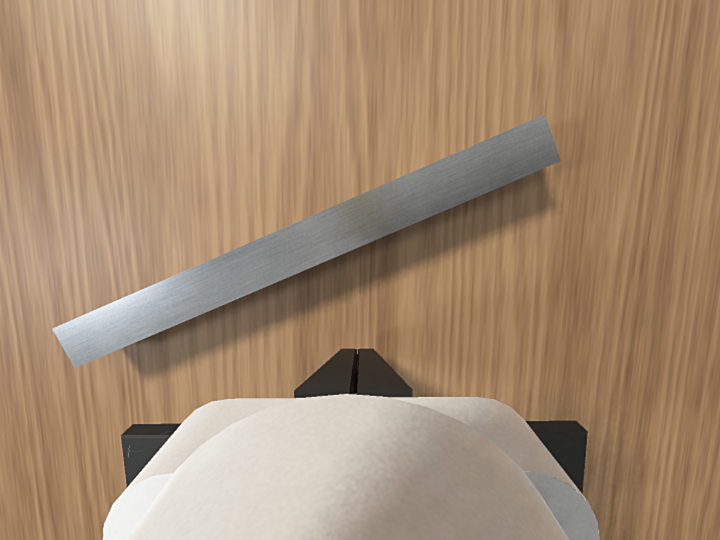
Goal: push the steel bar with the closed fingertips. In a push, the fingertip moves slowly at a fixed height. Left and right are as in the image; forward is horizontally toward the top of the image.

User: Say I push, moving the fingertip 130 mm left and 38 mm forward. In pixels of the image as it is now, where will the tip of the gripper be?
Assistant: (56, 273)

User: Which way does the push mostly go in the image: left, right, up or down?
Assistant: left

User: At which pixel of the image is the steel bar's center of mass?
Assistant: (302, 244)

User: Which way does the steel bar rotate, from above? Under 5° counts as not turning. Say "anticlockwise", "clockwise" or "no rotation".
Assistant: clockwise
